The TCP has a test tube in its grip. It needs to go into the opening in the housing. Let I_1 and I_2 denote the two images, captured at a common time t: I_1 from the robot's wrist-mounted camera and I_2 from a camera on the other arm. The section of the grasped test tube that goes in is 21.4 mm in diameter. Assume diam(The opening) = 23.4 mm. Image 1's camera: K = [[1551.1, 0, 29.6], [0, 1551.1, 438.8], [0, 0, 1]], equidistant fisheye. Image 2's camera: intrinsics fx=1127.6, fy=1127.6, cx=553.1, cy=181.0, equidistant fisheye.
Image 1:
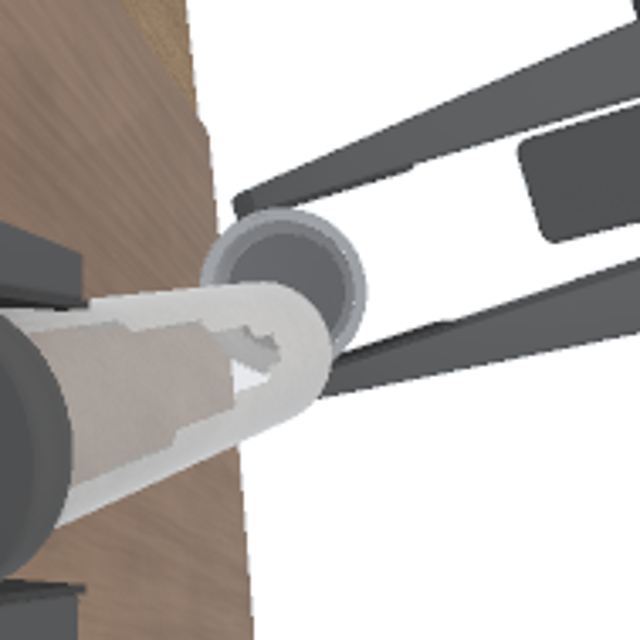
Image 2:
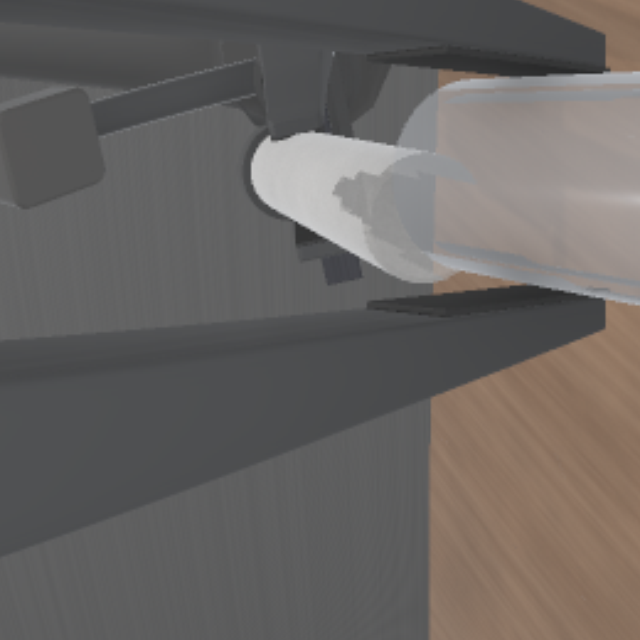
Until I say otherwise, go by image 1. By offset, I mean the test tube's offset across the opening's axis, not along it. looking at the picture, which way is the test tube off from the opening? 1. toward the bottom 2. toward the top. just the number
1
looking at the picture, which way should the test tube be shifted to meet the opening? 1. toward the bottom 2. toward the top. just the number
2
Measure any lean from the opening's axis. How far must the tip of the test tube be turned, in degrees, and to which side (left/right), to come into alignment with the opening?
13 degrees, left
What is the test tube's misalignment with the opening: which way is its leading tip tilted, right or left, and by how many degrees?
Right, 13 degrees
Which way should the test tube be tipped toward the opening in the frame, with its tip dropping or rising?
dropping
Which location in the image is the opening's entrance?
(283, 291)
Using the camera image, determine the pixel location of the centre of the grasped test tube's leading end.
(263, 353)
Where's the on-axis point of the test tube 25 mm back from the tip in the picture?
(216, 365)
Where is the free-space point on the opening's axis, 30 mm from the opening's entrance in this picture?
(280, 291)
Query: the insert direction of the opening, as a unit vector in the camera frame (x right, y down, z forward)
[0.17, -0.09, 0.98]
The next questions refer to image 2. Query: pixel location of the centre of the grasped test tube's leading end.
(428, 219)
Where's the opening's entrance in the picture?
(475, 175)
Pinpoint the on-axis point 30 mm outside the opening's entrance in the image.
(374, 167)
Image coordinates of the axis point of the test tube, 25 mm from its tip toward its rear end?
(384, 203)
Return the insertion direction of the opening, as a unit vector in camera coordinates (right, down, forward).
[0.62, 0.05, -0.79]
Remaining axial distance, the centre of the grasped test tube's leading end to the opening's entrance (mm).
21 mm
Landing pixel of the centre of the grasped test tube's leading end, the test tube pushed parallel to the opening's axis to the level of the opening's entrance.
(504, 229)
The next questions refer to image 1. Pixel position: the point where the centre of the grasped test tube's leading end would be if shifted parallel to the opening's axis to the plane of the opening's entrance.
(266, 348)
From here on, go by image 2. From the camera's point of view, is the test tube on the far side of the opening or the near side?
The far side
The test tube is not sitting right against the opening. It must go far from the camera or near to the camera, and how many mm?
Near to the camera, by 6 mm.
